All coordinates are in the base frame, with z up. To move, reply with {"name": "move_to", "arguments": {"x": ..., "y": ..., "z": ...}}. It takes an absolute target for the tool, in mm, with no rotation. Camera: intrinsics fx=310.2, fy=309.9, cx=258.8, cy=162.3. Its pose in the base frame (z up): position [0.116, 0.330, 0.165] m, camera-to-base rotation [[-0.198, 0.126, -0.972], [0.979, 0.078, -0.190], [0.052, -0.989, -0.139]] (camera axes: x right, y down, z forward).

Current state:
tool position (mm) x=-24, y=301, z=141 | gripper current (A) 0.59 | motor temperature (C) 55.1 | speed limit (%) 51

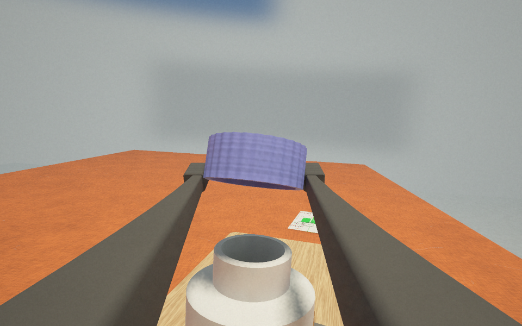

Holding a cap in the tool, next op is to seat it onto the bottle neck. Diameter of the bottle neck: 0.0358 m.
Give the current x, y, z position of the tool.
x=-24, y=301, z=141
